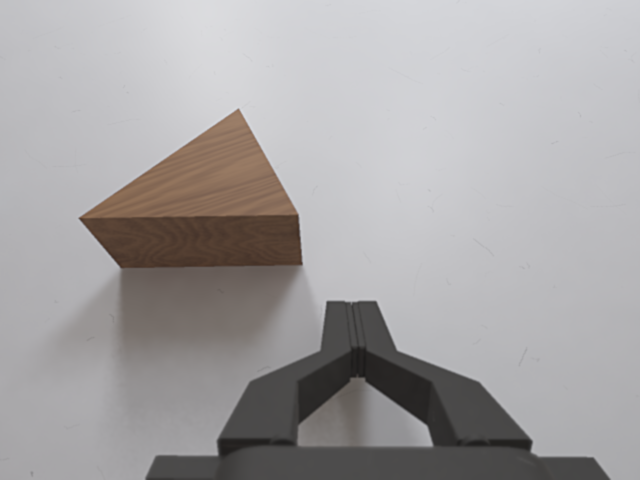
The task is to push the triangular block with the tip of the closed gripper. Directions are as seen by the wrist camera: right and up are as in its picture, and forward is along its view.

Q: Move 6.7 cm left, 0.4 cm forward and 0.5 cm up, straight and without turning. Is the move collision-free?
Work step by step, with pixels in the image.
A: Path of the gripper's tip: (351, 314) to (163, 297)
Height above the table: 1.1 cm to 1.1 cm
Nothing is in the way.
Answer: Yes.

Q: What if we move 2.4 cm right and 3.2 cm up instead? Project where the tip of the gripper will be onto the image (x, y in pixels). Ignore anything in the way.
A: (420, 222)

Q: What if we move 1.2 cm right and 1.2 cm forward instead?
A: (379, 308)
